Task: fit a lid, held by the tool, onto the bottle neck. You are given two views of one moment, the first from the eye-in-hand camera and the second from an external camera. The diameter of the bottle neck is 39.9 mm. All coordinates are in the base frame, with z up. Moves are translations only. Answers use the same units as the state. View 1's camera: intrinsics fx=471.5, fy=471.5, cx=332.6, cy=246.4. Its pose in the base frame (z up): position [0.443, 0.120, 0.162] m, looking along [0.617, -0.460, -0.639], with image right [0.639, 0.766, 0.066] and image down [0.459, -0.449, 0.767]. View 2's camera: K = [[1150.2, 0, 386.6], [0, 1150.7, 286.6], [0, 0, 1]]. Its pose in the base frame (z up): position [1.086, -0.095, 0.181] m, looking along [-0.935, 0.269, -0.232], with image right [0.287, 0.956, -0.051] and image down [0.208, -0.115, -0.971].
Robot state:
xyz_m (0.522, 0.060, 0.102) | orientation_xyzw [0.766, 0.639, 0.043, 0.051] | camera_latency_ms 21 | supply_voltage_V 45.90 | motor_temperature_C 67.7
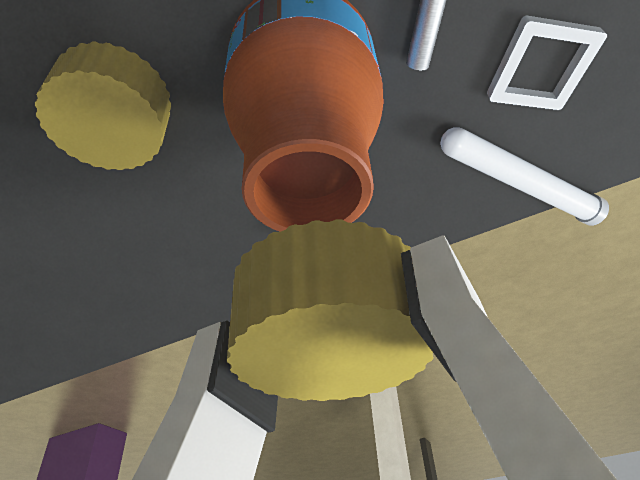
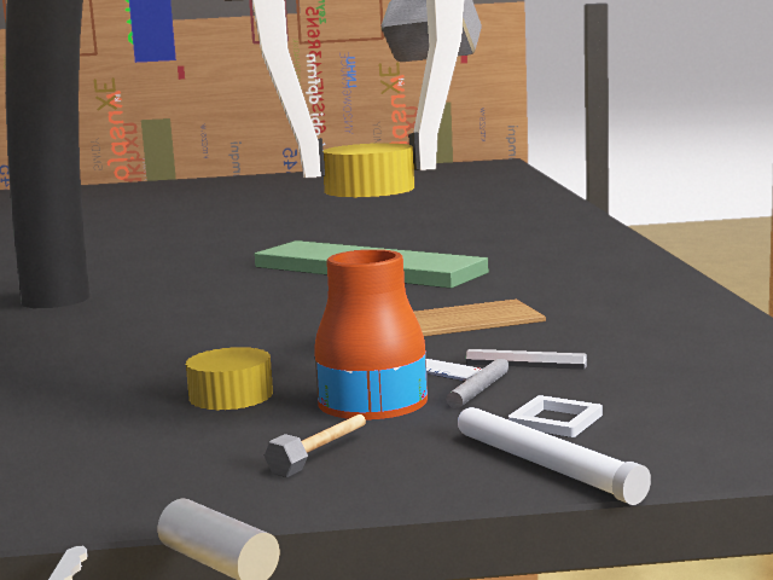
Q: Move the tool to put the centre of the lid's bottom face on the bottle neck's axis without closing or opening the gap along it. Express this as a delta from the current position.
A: (-0.001, -0.004, 0.000)
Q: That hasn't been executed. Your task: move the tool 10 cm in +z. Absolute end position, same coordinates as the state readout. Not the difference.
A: (0.522, 0.060, 0.202)
